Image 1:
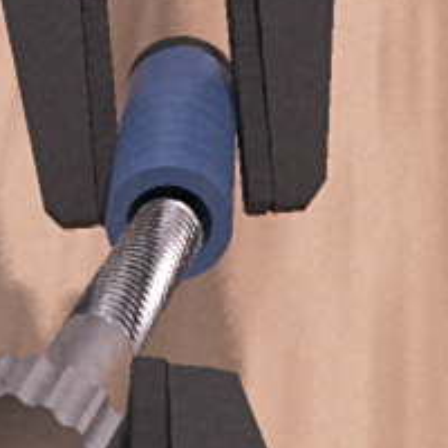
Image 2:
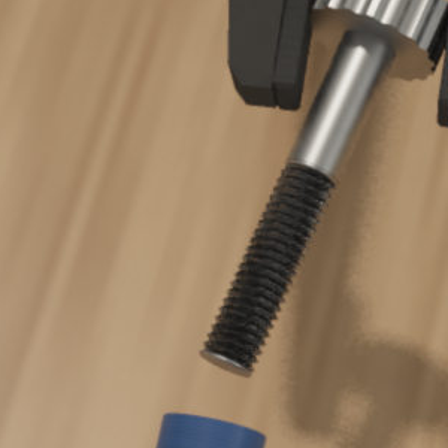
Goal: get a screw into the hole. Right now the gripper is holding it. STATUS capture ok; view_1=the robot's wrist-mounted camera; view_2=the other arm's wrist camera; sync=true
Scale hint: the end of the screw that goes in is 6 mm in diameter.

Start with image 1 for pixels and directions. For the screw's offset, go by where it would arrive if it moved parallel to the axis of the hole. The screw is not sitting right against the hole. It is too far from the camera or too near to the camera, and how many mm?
Too near to the camera, by 2.3 mm.

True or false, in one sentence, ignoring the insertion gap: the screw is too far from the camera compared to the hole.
False, it is not too far from the camera.

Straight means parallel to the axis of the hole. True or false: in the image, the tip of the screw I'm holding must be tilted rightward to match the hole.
False

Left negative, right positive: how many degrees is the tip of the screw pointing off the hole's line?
12°

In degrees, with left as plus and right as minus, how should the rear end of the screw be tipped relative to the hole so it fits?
-12°
